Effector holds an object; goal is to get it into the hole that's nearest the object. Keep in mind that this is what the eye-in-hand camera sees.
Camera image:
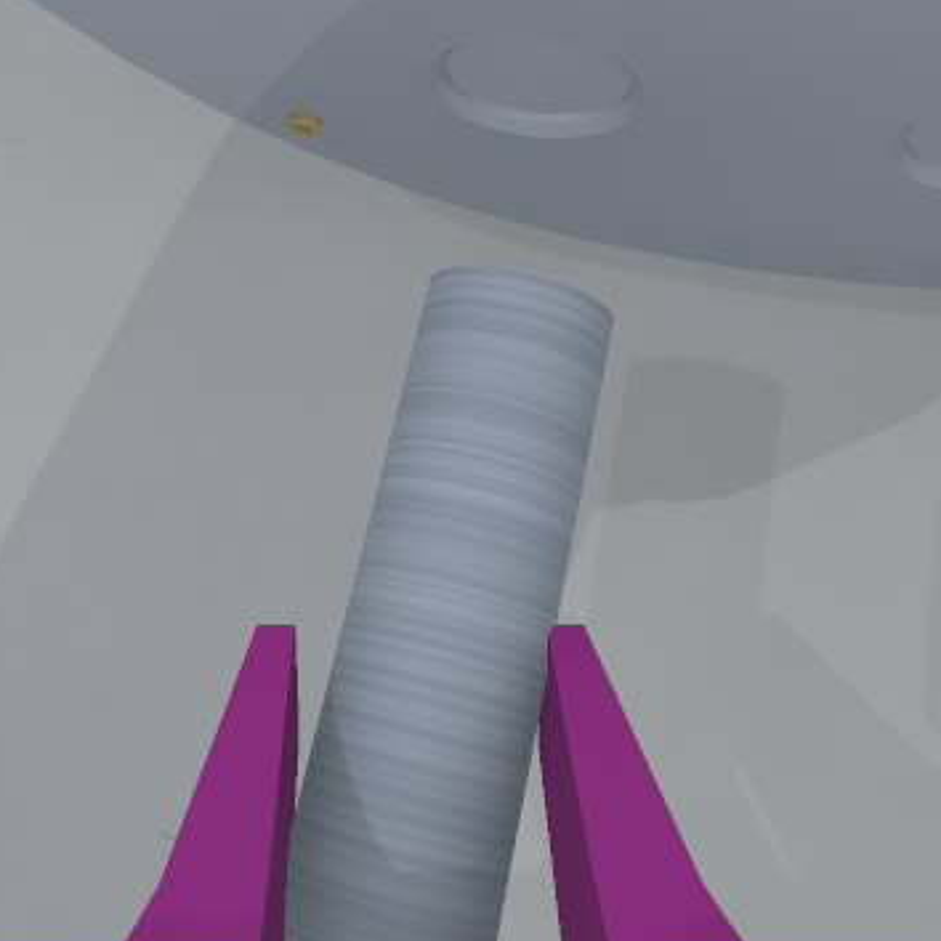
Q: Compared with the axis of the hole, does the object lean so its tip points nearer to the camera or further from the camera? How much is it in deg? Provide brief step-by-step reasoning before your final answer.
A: If it were straight, the object would be seen about 73° from end-on
It's seen about 71° from end-on
Its back end leans 73 - 71 = 2° nearer to the camera, so its tip points further from the camera
Answer: further, 2°
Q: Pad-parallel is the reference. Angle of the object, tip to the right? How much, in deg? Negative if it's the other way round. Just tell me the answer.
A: 14
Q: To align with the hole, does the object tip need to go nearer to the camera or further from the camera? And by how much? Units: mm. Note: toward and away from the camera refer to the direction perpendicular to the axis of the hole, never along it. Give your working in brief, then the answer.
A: Tip at (520, 303), hole at (535, 90)
Gap along the axis ≈ 19.8 mm
Pushed straight in, it lands at (542, 121)
Its miss has a component of 29.9 px further from the camera
Scale that way ≈ 4.38 px/mm
Offset = 29.9 / 4.38 = 6.8 mm
Answer: nearer, 6.8 mm
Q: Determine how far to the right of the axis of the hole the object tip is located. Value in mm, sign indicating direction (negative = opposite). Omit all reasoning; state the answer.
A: 1.1
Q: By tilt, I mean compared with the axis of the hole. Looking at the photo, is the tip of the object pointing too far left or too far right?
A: It's pointing too far right.
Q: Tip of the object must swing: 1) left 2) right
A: 1
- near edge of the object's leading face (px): (525, 271)
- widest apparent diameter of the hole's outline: 190 px
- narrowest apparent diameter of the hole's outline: 86 px
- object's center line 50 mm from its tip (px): (395, 866)
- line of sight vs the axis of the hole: 63°
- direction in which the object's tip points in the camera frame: [0.25, -0.89, 0.39]
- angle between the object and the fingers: 44°
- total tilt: 5°
